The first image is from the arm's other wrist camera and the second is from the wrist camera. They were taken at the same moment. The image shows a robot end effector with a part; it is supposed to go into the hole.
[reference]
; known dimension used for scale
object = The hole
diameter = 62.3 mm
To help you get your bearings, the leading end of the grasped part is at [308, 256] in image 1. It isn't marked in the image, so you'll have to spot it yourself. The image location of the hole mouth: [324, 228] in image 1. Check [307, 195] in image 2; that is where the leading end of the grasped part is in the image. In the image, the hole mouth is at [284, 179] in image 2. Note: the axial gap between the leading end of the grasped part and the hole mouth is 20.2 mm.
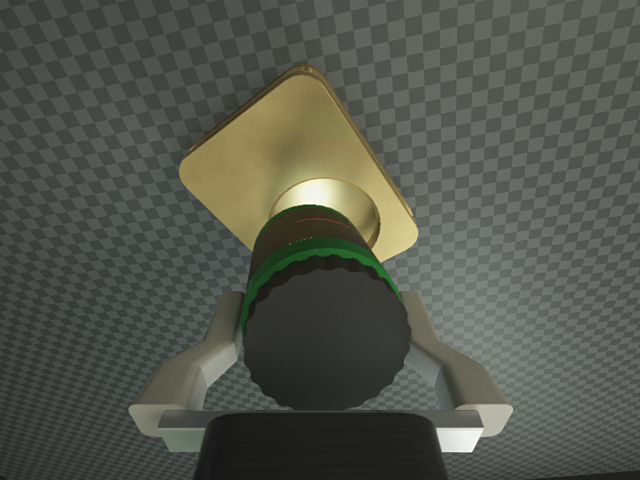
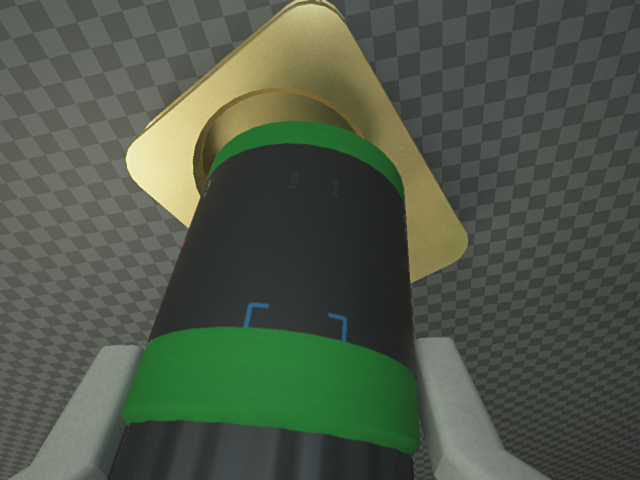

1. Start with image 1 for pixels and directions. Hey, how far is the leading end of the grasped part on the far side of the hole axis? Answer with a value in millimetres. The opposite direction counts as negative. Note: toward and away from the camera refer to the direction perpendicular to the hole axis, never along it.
5.4

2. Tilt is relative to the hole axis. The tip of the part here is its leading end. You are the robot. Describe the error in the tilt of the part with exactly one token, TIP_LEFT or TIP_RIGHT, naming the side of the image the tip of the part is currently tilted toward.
TIP_LEFT

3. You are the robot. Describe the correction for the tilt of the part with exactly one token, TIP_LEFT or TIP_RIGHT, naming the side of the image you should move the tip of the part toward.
TIP_RIGHT

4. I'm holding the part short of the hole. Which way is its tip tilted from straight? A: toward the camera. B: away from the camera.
B

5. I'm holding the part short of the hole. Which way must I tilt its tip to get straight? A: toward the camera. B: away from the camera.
A

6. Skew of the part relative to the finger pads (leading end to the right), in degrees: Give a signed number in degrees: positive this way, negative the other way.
-6.6

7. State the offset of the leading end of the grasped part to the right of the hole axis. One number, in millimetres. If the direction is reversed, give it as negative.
-8.6

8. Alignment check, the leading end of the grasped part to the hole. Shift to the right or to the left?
Right
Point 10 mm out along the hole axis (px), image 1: [324, 238]
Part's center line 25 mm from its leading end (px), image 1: [312, 275]
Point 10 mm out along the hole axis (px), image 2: [282, 193]
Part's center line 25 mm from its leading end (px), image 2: [297, 262]
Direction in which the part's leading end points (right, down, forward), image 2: [0.09, -0.81, 0.58]
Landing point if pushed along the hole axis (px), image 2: [307, 166]
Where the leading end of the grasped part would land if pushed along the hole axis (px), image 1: [309, 235]

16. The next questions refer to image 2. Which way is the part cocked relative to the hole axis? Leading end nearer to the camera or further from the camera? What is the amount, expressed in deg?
17.6 deg nearer

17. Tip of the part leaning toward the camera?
Yes
